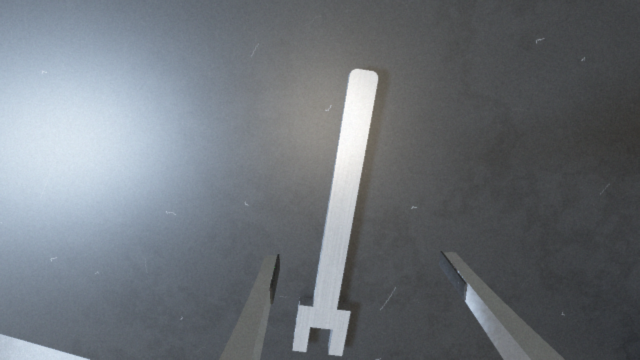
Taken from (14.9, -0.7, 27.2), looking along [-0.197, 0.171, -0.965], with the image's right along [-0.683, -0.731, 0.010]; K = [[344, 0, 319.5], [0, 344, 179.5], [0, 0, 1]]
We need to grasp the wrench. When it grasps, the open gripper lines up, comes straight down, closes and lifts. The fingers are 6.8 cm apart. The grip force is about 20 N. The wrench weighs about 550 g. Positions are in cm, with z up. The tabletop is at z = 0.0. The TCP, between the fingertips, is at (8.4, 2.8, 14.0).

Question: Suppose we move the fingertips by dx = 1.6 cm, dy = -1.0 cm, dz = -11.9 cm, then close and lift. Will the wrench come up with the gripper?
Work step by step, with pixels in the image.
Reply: Open fingertips: (290, 161) and (381, 159)
Their height above the table: 2.0 cm
Way in: clear.
Between the pads: nothing. They close 0.8 cm short of it.
Answer: No.
